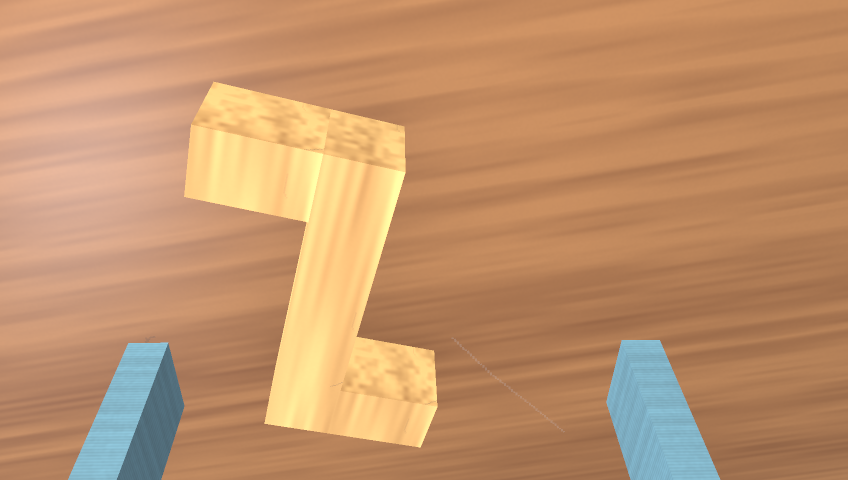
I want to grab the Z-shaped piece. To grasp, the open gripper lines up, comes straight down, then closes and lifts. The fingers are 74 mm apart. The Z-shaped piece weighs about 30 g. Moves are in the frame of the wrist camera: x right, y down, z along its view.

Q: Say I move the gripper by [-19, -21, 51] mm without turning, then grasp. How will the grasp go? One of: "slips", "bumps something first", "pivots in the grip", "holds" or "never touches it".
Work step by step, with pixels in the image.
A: Open fingertips: [171, 245] and [478, 245]
Their height above the table: 9 mm
Way in: clear.
The fingers overlap it by 12 mm from their tips.
Width at the pads: 20 mm
Once gripped, the pads press on it head-on.
Weight: about 30 g
Center of mass: [329, 286], 11 mm horizontally from the middle of where it's gripped
The pads can hold that.
Answer: holds
